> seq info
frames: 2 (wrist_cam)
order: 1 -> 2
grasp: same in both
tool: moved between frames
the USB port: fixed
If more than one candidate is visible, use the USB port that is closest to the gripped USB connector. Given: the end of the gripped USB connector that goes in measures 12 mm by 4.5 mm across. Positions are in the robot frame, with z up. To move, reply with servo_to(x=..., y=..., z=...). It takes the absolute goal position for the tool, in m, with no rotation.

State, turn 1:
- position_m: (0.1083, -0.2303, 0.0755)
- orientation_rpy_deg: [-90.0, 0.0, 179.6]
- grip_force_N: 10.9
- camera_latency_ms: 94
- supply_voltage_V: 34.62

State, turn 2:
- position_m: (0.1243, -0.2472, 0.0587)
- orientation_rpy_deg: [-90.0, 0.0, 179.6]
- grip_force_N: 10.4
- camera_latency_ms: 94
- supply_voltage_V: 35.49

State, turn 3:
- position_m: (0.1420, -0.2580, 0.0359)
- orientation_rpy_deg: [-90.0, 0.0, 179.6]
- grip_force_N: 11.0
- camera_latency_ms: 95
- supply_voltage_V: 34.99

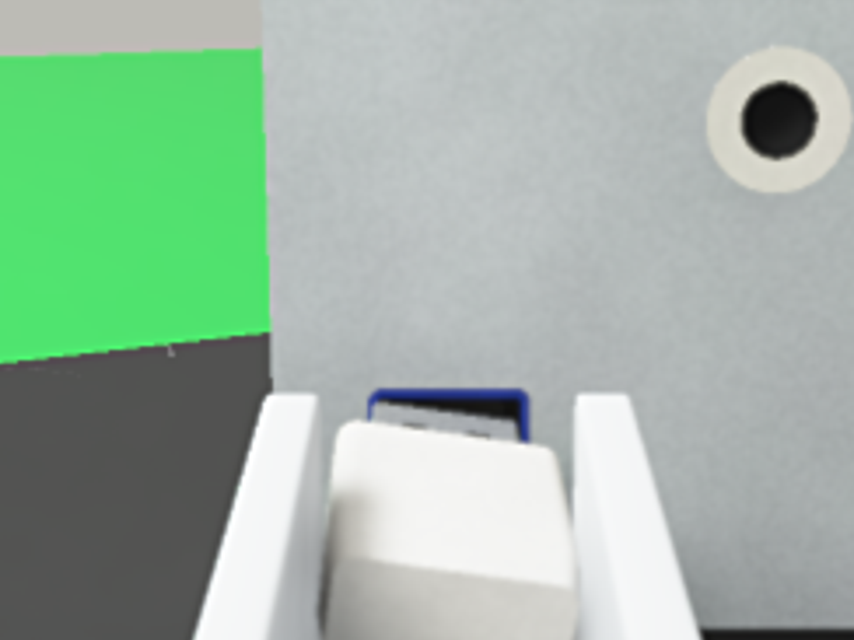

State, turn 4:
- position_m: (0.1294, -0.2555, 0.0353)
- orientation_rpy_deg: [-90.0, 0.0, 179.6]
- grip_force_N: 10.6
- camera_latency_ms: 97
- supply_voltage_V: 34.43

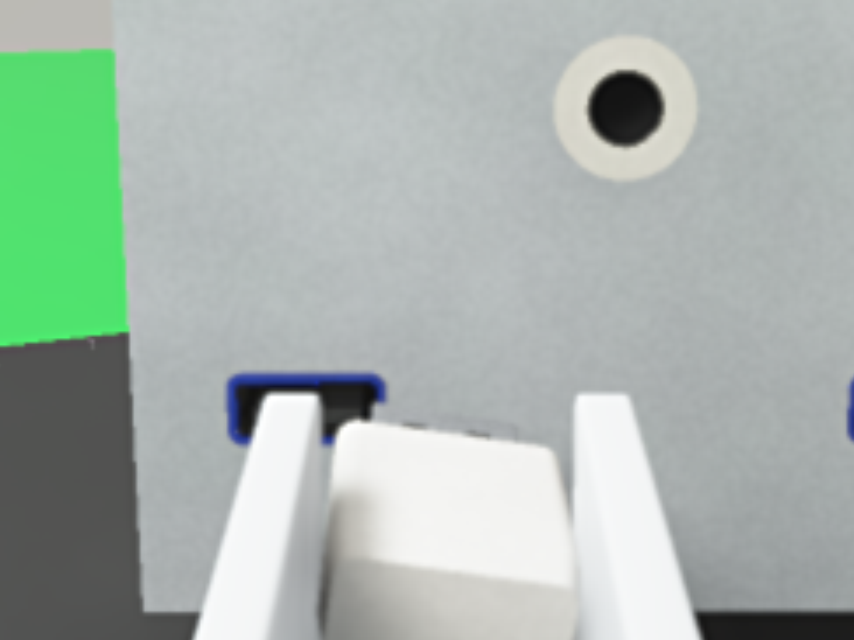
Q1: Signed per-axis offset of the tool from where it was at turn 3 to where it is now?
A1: (-0.0126, 0.0025, -0.0006)
